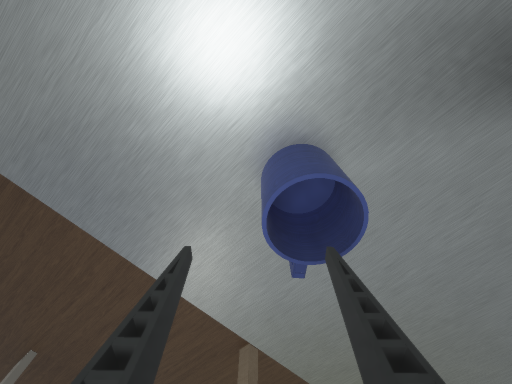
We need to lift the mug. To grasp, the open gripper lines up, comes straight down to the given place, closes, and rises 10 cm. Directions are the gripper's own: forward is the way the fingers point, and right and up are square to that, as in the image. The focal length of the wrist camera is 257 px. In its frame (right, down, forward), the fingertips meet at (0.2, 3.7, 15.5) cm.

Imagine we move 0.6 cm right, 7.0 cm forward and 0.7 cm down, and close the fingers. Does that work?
Yes.

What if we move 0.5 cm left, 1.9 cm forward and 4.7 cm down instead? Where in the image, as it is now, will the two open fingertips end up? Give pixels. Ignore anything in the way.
(197, 287) and (305, 288)

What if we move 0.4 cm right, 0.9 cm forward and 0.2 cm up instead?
(201, 241) and (329, 241)
